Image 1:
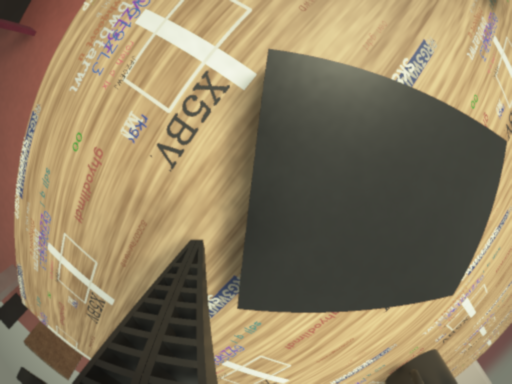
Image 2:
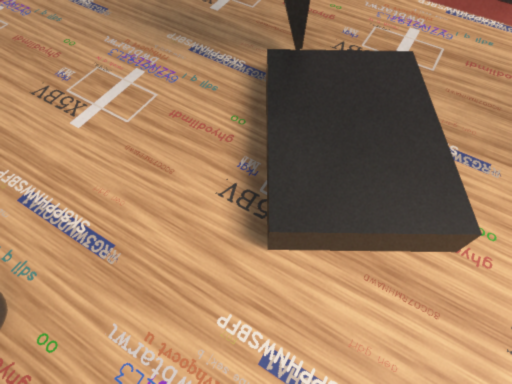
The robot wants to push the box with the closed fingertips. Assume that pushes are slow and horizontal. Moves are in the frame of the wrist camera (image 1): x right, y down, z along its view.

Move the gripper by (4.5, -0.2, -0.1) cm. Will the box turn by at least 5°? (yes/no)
no

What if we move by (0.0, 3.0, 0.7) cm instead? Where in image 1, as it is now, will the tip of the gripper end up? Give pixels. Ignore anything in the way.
(204, 293)

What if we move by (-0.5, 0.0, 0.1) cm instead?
(188, 242)

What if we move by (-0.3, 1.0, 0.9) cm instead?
(197, 258)

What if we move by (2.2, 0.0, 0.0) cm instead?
(243, 245)
